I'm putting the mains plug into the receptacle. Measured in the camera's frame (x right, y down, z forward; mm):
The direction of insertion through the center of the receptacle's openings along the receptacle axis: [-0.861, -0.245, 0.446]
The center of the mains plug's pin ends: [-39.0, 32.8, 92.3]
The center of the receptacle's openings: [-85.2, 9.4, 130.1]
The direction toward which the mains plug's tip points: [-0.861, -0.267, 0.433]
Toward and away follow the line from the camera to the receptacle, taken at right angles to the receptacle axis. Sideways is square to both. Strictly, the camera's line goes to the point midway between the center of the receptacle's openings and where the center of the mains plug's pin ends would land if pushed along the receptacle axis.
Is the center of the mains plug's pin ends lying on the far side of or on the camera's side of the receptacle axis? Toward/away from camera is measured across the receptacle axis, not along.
camera's side
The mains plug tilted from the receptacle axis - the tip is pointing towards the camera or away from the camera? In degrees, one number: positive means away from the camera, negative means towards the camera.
-1
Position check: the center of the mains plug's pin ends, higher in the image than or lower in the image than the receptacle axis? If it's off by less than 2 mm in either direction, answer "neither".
lower
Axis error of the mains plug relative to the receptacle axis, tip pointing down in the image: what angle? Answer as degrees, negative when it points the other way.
-1
